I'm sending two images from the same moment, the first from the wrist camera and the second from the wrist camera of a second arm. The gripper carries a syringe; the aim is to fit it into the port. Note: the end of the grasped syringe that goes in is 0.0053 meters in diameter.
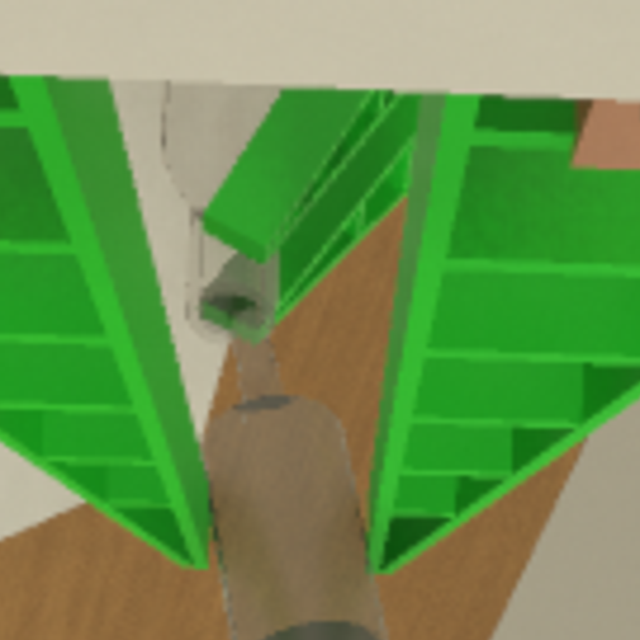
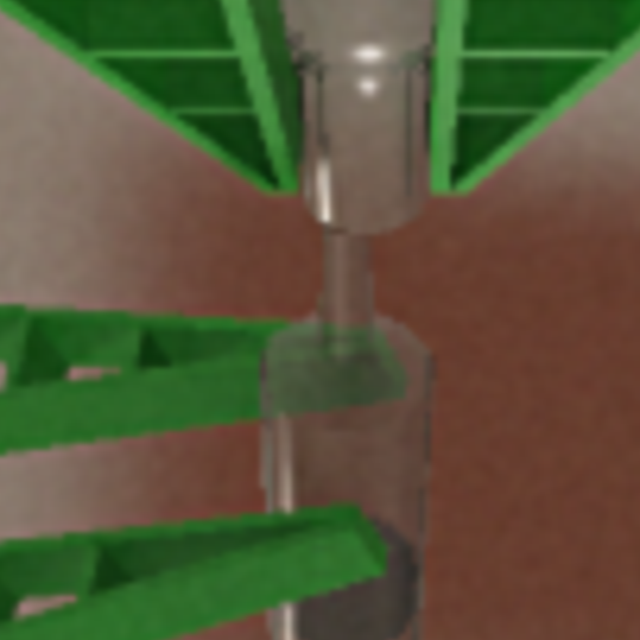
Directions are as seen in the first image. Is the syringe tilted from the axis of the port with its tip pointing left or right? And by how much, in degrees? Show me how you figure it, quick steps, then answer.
Tip at (248, 321)
30 mm back along its center line: (286, 522)
If it were straight, that would be at (242, 526)
The difference has a component of 44.4 px right
At about 8.59 px/mm, that's 44.4 / 8.59 = 5.2 mm
Its rear end leans asin(5.2 / 30) = 10° that way, so its tip points left
Answer: 10° left
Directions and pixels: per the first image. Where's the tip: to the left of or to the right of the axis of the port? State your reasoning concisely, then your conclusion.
Tip at (248, 321), port at (230, 315)
Gap along the axis ≈ 2.2 mm
Pushed straight in, it lands at (248, 307)
Its miss has a component of 18.2 px right
Scale that way ≈ 8.05 px/mm
Offset = 18.2 / 8.05 = 2.3 mm
Answer: Right
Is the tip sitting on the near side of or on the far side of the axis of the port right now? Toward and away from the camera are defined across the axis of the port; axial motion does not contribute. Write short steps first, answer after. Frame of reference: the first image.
The first image: tip at (248, 321), port at (230, 315)
The second image: tip at (347, 220), port at (366, 186)
Let g be the gap along the axis, d the offset away from the first image's camera, and s the offset to the right in the first image
s ≈ 2.3 mm
In the first image it looks 0.5 mm out along the axis: 0.75 g + 0.66 d = 0.5
In the second image it looks -1.9 mm across the axis (right is positive): 1.0 d - 0.07 s = -1.9
Solving: g = 2.2 mm, d = -1.7 mm
Answer: Near side
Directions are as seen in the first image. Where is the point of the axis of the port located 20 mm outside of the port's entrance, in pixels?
(225, 447)
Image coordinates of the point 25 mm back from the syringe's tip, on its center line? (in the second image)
(346, 414)
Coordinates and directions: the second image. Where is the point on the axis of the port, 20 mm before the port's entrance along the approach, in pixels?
(370, 322)
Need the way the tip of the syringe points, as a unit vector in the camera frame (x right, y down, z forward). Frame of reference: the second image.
[0.03, -0.63, -0.78]
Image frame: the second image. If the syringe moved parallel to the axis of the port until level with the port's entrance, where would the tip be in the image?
(346, 204)
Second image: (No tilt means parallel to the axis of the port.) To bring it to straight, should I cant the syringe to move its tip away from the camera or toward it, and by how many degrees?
Tip toward the camera, 10°
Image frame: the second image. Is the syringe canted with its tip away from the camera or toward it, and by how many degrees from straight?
Tip away from the camera, 10°
